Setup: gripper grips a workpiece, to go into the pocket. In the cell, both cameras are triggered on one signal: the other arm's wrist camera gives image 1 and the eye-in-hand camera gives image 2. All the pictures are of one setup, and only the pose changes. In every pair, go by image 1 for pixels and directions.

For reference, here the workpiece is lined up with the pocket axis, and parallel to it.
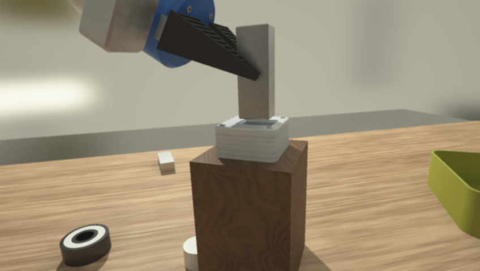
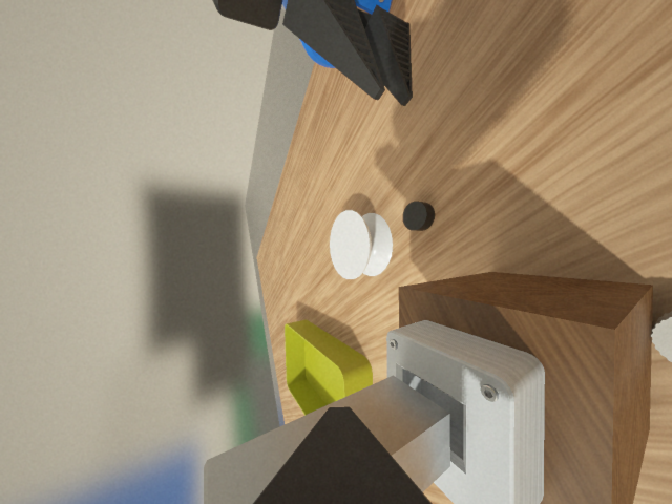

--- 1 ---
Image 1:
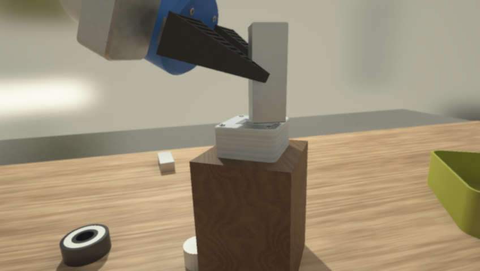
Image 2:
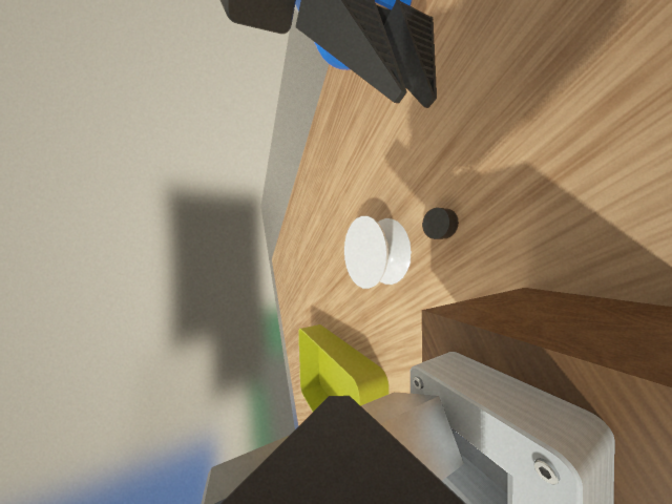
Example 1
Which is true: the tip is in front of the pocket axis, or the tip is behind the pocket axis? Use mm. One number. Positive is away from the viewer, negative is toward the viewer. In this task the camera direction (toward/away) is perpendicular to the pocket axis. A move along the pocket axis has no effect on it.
-12

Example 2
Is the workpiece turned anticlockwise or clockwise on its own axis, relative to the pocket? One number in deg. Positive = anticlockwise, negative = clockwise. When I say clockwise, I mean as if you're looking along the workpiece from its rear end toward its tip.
28.5

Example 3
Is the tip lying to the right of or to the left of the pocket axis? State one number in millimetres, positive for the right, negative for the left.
7

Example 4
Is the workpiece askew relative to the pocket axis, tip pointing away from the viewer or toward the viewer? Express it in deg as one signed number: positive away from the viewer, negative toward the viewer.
0.3

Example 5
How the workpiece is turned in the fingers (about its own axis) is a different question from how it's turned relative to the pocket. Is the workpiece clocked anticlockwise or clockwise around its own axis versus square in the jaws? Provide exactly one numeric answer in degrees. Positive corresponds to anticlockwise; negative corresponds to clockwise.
28.5

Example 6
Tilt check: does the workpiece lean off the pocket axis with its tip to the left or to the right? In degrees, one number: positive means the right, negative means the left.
-1.0
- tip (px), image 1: (266, 120)
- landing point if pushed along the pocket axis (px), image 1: (266, 124)
